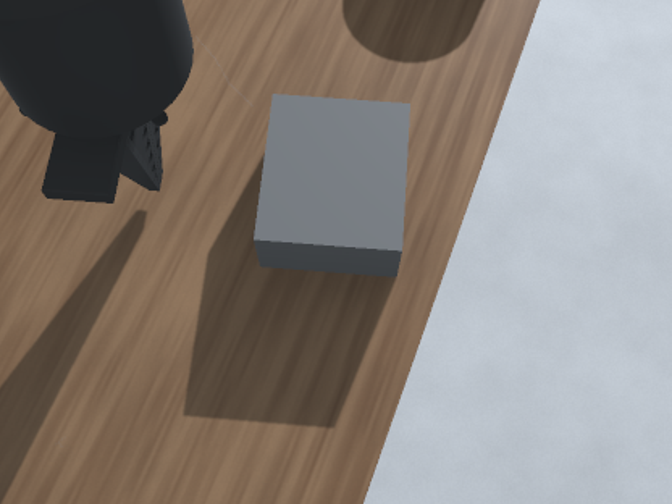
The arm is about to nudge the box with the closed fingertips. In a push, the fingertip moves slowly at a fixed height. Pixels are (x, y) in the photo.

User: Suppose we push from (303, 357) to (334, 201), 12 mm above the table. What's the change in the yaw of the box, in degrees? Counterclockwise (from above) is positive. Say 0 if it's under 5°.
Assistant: 0
